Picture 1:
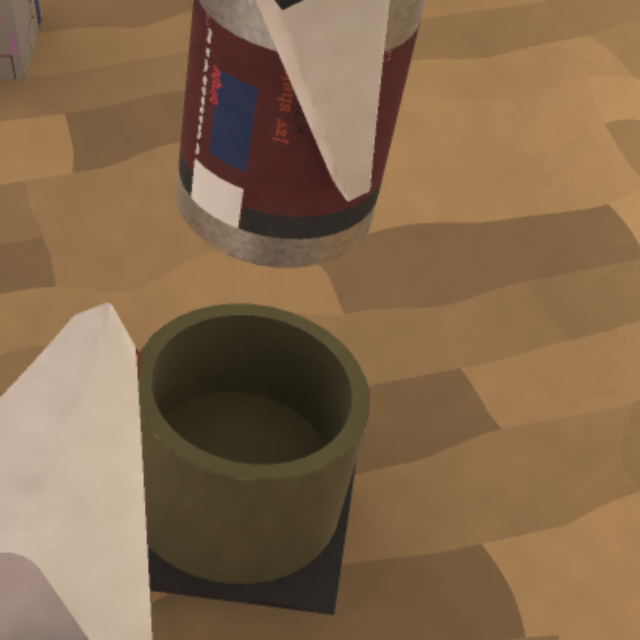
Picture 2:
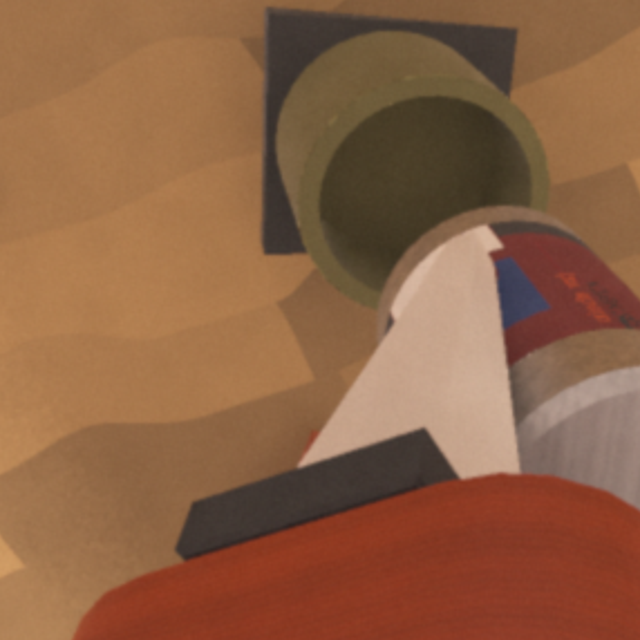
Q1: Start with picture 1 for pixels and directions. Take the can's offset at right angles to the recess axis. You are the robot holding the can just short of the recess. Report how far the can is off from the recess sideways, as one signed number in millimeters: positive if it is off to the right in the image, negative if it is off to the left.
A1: -2.2 mm
